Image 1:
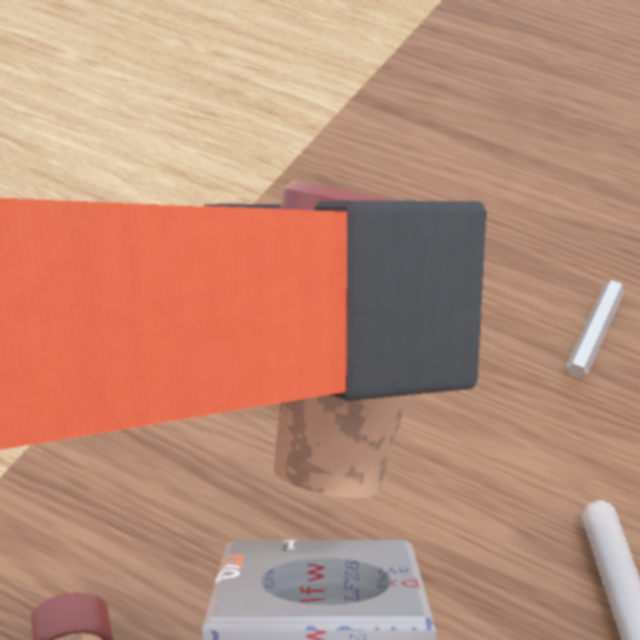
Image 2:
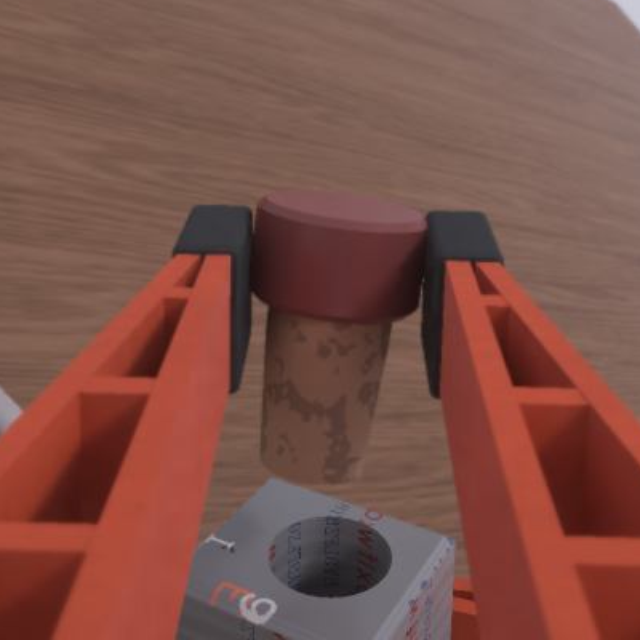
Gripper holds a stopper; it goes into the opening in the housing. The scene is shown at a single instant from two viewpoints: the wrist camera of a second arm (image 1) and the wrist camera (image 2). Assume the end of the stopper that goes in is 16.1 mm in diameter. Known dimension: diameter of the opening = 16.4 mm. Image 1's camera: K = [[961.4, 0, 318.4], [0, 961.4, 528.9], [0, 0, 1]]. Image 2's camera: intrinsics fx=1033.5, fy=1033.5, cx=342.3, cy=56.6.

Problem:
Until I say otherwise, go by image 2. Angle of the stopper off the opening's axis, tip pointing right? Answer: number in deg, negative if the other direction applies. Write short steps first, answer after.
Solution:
Tip at (310, 461)
30 mm back along its center line: (340, 234)
If it were straight, that would be at (315, 242)
The difference has a component of 24.9 px right
At about 7.84 px/mm, that's 24.9 / 7.84 = 3.2 mm
Its tail end leans asin(3.2 / 30) = 6° that way, so its tip points left
Answer: -6
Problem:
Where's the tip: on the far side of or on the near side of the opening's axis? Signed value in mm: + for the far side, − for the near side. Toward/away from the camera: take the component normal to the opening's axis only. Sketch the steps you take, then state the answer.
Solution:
Image 2: tip at (310, 461), opening at (329, 554)
Image 1: tip at (326, 478), opening at (326, 580)
Let g be the gap along the axis, d the offset away from image 2's camera, and s the offset to the right in image 2
s ≈ -2.7 mm
In image 2 it looks 10.9 mm out along the axis: 0.81 g + 0.59 d + 0.01 s = 10.9
In image 1 it looks 0.1 mm across the axis (right is positive): 0.88 d + 0.48 s = 0.1
Solving: g = 12.3 mm, d = 1.6 mm
Answer: 1.6
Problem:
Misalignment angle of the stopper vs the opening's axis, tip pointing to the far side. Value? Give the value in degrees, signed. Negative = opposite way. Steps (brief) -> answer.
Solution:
If it were straight, the stopper would be seen about 58° from end-on
It's seen about 67° from end-on
Its tail end leans 67 - 58 = 9° to the far side, so its tip points to the near side
Answer: -9
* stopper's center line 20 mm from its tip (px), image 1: (358, 319)
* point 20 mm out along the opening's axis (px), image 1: (326, 423)
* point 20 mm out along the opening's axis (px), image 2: (333, 413)
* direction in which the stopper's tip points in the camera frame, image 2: [-0.13, 0.99, 0.02]
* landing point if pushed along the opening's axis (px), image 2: (309, 546)
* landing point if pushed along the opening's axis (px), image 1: (326, 571)
